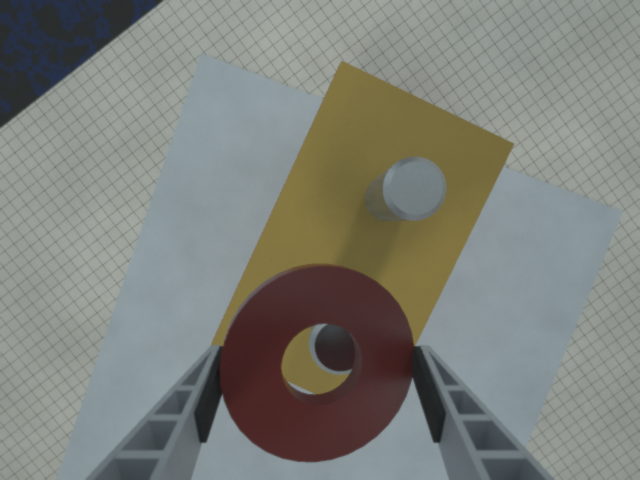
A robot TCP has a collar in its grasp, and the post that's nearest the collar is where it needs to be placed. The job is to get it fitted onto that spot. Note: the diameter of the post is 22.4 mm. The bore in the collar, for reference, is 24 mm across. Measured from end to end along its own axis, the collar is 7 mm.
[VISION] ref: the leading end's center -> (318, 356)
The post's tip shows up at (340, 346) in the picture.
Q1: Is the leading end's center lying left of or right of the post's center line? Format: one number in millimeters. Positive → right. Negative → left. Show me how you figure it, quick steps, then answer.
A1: Leading end at (318, 356), post at (340, 346)
Gap along the axis ≈ 15.2 mm
Pushed straight on, it lands at (318, 339)
Its miss has a component of 21.5 px left
Scale that way ≈ 2.83 px/mm
Offset = 21.5 / 2.83 = 7.6 mm
Answer: -7.6

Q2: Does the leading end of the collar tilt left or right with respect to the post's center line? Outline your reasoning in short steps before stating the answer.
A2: Leading end at (318, 356)
10 mm back along its center line: (325, 369)
If it were straight, that would be at (318, 369)
The difference has a component of 7.3 px right
At about 3.56 px/mm, that's 7.3 / 3.56 = 2.1 mm
Its back end leans asin(2.1 / 10) = 12° that way, so its leading end points left
Answer: left

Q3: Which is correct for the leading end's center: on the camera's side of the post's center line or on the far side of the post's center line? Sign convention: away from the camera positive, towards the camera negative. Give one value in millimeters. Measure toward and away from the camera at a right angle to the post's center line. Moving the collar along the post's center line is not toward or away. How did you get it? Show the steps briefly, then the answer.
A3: Leading end at (318, 356), post at (340, 346)
Gap along the axis ≈ 15.2 mm
Pushed straight on, it lands at (318, 339)
Its miss has a component of 8.3 px towards the camera
Scale that way ≈ 2.78 px/mm
Offset = 8.3 / 2.78 = 3.0 mm
Answer: -3.0
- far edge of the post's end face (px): (342, 371)
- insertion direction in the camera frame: [0.00, -0.05, 1.00]
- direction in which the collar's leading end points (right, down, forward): [-0.20, -0.04, 0.98]
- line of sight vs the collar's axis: 24°
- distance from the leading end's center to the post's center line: 8.1 mm
